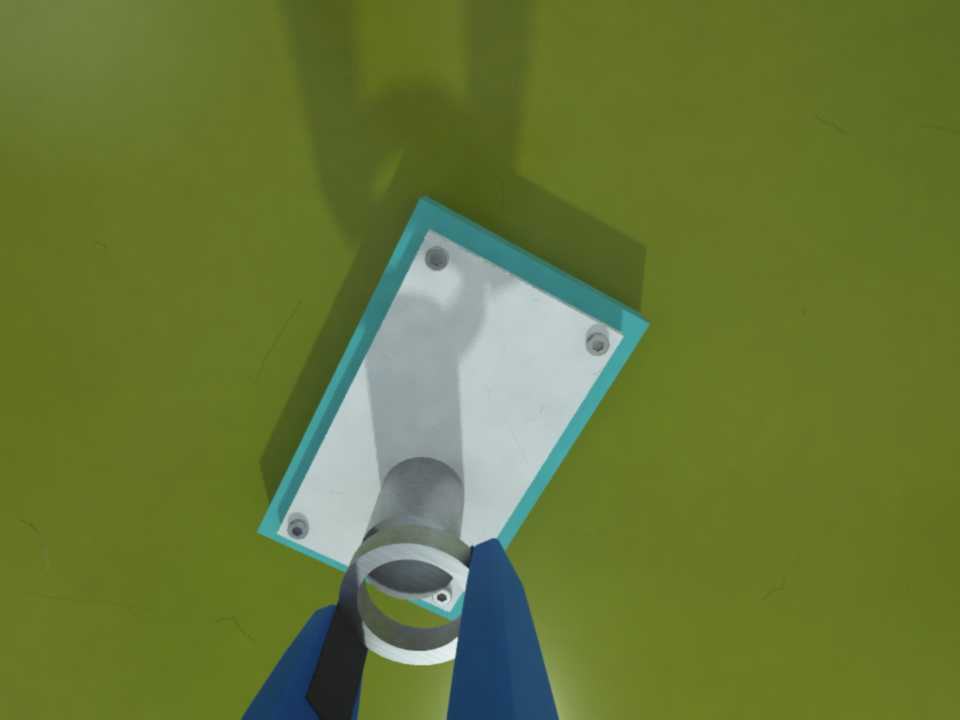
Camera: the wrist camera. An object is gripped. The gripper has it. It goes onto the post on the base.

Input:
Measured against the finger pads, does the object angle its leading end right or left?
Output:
Right
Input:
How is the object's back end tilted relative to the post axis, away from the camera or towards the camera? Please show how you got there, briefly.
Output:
Leading end at (418, 584)
10 mm back along its center line: (410, 613)
If it were straight, that would be at (413, 612)
The difference has a component of 1.6 px away from the camera
At about 3.52 px/mm, that's 1.6 / 3.52 = 0.5 mm
Its back end leans asin(0.5 / 10) = 3° that way, so its leading end points towards the camera
Final answer: Away
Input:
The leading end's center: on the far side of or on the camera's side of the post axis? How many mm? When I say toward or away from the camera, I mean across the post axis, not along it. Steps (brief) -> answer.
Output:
Leading end at (418, 584), post at (408, 558)
Gap along the axis ≈ 6.8 mm
Pushed straight on, it lands at (421, 567)
Its miss has a component of 6.7 px away from the camera
Scale that way ≈ 3.28 px/mm
Offset = 6.7 / 3.28 = 2.0 mm
Final answer: 2.0 mm to the far side
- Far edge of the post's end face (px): (400, 598)
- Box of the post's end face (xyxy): [359, 515, 457, 599]
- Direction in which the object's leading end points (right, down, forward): [0.08, -0.33, 0.94]
